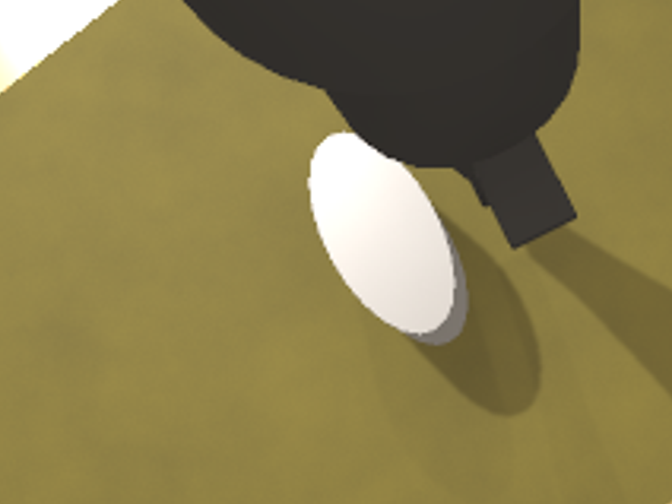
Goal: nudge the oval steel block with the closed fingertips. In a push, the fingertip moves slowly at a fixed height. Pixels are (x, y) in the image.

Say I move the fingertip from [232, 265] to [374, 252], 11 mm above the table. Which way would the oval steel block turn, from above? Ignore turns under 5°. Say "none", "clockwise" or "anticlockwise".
none
